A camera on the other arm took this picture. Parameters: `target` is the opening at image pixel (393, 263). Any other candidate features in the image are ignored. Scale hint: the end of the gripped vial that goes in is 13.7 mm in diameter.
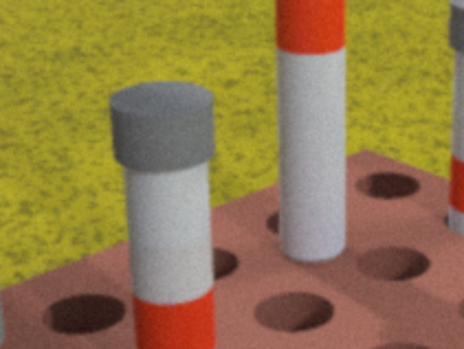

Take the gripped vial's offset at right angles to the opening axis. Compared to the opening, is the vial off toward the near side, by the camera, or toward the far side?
Toward the far side, 6 mm.
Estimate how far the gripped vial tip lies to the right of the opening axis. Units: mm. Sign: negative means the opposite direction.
-17
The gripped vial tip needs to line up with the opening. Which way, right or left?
right
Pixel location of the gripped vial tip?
(312, 249)
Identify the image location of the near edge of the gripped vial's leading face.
(311, 262)
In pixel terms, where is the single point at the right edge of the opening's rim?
(430, 262)
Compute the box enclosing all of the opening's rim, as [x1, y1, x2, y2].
[356, 246, 430, 280]
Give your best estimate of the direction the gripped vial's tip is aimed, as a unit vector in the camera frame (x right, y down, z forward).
[-0.04, 0.92, 0.39]
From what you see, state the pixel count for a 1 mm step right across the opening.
4.8
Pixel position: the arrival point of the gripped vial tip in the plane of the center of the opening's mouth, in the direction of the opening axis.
(312, 249)
